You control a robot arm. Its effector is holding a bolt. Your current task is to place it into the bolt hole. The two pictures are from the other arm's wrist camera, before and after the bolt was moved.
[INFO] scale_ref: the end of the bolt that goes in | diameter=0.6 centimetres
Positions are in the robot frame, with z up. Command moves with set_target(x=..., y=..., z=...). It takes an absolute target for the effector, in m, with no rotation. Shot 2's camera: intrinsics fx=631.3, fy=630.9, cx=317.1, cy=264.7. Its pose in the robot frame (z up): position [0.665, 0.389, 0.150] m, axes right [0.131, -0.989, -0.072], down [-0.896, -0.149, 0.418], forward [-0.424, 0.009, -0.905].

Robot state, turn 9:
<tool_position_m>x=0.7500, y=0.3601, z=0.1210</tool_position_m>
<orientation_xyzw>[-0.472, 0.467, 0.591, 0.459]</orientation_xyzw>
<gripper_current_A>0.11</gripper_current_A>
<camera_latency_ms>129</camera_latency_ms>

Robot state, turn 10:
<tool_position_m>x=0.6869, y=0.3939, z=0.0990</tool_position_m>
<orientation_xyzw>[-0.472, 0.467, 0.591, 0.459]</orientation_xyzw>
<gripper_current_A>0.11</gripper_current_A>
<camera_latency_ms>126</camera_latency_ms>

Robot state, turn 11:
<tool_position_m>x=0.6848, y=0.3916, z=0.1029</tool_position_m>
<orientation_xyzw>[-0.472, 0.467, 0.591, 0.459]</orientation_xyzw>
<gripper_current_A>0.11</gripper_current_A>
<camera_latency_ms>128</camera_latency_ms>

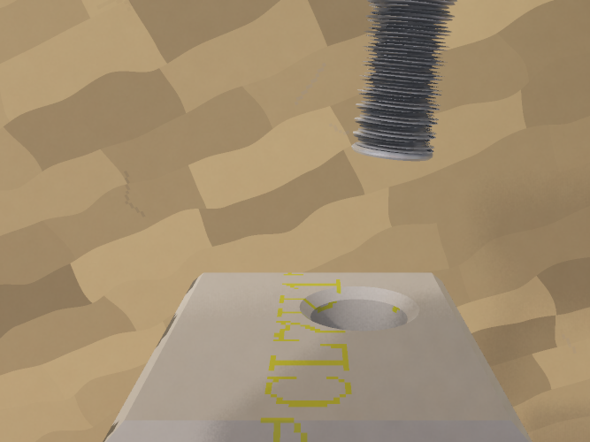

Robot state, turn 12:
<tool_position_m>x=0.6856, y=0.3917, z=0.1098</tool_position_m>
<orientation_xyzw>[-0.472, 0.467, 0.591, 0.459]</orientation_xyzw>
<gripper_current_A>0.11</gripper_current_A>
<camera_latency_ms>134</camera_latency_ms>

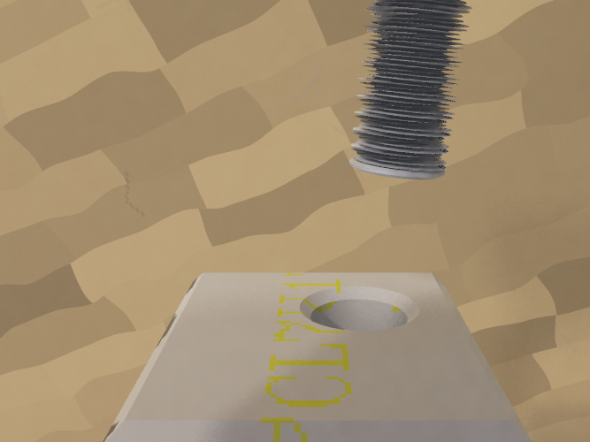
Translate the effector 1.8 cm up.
set_target(x=0.6856, y=0.3917, z=0.1278)
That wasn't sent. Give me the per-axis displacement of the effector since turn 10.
x=-0.0013, y=-0.0022, z=0.0108
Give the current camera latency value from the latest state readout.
134 ms
